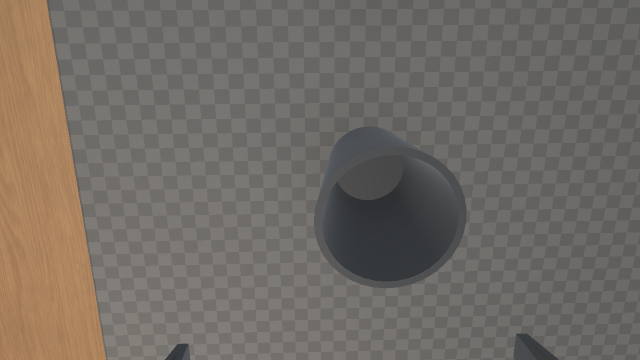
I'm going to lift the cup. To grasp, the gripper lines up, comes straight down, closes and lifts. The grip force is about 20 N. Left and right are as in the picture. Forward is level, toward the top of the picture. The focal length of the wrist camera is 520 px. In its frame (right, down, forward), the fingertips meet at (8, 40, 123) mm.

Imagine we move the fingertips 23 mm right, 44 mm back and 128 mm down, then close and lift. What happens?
It slips out as the fingers close.

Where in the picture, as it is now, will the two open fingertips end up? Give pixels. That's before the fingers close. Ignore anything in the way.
(296, 262) and (451, 258)

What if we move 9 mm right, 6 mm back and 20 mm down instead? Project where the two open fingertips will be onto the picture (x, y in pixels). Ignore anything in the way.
(241, 327) and (518, 319)

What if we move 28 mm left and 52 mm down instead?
(136, 255) and (371, 249)

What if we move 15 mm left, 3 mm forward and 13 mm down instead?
(139, 314) and (438, 305)

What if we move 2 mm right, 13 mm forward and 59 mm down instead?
(228, 208) and (458, 203)
